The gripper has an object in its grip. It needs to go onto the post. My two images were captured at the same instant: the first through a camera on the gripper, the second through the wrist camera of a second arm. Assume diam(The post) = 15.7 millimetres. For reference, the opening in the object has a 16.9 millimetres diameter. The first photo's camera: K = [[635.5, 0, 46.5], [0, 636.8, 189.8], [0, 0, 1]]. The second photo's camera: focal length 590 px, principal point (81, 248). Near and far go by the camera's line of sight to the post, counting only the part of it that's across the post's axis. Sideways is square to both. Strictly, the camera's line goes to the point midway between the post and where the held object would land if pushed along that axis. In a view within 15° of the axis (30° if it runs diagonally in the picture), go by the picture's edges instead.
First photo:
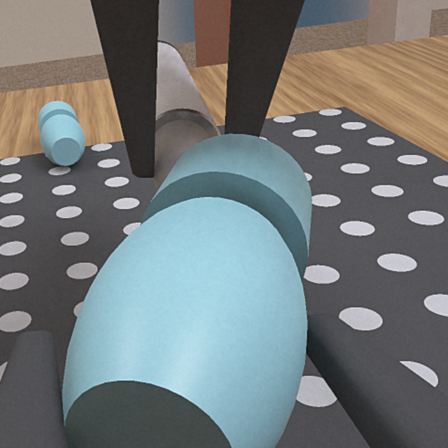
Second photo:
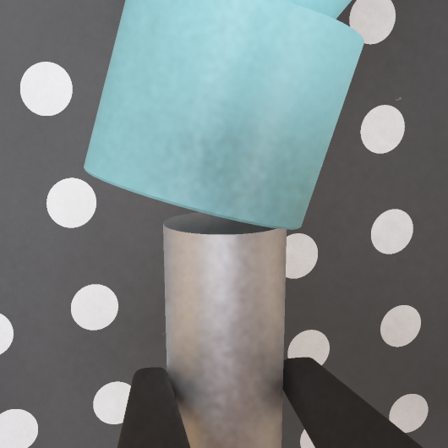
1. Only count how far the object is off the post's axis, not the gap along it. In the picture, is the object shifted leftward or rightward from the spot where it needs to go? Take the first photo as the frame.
It's shifted rightward.
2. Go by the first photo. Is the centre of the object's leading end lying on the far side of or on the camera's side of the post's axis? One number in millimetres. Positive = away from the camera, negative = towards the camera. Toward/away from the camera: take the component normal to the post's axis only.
-2.8
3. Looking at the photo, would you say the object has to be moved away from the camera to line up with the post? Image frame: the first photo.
Yes
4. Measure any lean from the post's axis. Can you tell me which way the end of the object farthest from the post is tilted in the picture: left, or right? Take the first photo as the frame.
Left
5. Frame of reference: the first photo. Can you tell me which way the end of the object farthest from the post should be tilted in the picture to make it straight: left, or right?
Right
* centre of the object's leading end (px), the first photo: (236, 201)
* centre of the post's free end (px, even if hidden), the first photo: (200, 216)
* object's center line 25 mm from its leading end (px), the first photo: (214, 262)
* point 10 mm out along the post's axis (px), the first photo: (207, 239)
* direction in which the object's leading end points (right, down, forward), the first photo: [0.39, -0.36, 0.85]
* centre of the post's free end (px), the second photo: (223, 221)
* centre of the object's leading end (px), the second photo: (189, 196)
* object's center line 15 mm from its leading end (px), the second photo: (226, 70)
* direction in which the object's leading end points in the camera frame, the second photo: [-0.24, 0.94, 0.22]
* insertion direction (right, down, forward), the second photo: [0.06, 0.97, 0.23]
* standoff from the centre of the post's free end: 4.5 mm
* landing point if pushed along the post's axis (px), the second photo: (189, 232)
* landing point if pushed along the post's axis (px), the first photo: (231, 191)
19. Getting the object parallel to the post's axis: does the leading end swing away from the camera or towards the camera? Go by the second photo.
away
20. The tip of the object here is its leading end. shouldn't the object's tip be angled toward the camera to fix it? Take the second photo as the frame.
no
